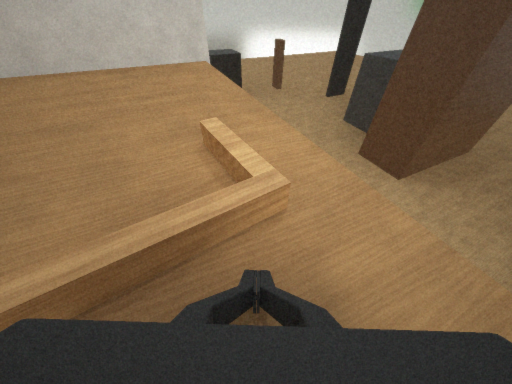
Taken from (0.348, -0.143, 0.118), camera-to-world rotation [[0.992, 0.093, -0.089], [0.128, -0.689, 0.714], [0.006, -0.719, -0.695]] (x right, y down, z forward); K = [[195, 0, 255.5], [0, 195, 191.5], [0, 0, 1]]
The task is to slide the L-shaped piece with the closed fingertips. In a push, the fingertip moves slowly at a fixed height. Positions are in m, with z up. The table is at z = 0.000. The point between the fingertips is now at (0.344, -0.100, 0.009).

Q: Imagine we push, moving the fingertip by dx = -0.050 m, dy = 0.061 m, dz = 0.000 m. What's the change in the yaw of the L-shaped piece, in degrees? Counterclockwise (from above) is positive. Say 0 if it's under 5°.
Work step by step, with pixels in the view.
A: The push goes from (256, 279) to (204, 193).
In the view, it goes mostly up.
The center of mass is at (204, 194). Projected to the push's height, it's at (205, 198).
The push's line passes through the center of mass.
Pushing up, through the center of mass, slides it with almost no turn.
Answer: 0
